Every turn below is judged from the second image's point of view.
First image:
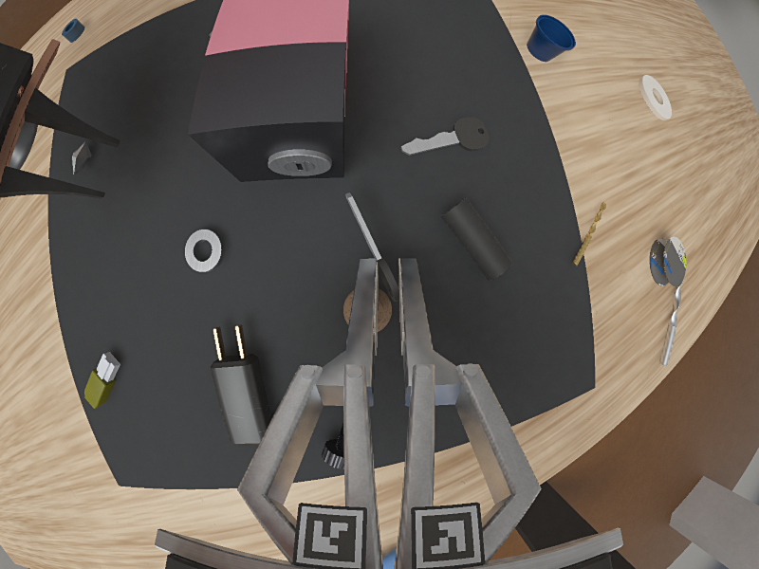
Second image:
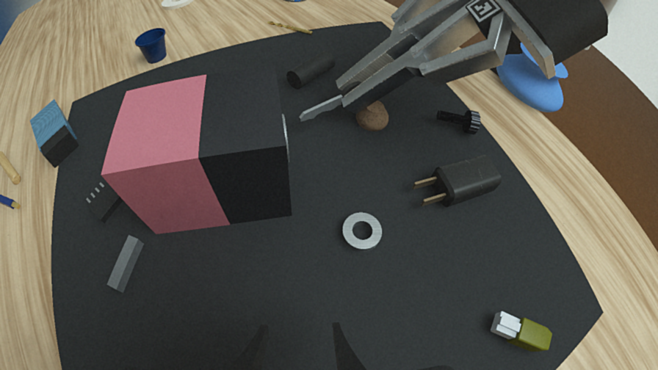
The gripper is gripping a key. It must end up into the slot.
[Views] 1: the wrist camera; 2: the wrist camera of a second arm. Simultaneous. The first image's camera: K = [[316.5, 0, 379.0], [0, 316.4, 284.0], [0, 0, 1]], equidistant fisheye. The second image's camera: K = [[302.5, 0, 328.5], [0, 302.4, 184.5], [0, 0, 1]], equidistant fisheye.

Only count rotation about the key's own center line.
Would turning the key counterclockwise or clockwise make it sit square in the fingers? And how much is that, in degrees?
clockwise, 7°

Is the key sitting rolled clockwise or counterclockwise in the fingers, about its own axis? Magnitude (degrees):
counterclockwise, 7°
